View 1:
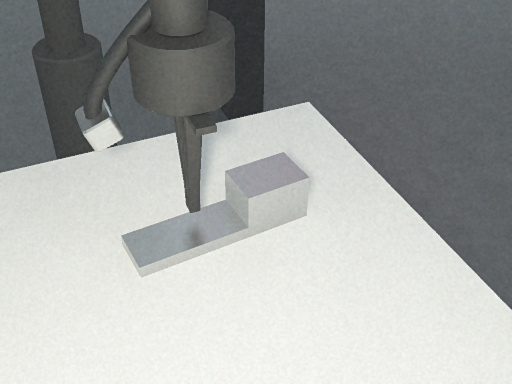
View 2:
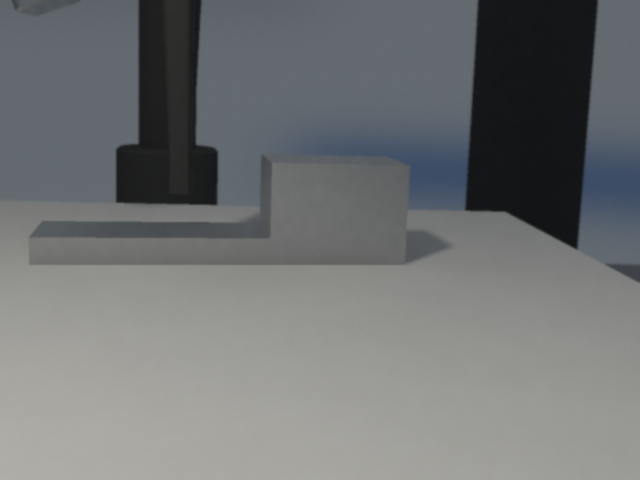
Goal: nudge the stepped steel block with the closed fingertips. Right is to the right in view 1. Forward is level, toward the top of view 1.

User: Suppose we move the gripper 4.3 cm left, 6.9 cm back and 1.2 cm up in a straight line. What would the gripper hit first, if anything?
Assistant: Nothing
